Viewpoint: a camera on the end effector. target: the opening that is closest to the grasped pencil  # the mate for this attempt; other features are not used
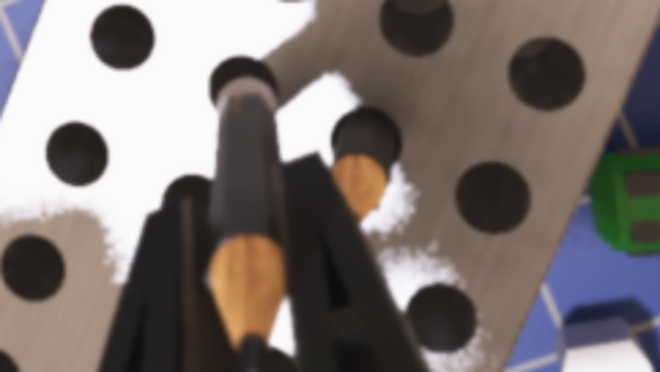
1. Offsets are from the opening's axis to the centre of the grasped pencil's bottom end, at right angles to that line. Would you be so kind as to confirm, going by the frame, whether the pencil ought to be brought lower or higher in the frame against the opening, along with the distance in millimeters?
Higher, 2 mm
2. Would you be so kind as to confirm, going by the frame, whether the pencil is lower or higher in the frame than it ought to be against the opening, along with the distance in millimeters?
Lower, 2 mm
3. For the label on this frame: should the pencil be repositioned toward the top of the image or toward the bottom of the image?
Top
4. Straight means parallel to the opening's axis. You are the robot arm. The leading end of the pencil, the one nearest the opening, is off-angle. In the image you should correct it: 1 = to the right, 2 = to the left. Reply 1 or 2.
1
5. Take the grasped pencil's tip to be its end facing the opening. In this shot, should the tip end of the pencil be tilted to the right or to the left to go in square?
It should be tilted to the right.
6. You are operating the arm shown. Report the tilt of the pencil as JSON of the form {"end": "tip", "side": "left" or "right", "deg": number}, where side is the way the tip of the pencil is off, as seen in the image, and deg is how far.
{"end": "tip", "side": "left", "deg": 8.4}
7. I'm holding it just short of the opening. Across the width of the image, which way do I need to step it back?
To the left.
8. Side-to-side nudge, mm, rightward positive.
-1 mm
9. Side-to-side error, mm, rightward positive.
1 mm
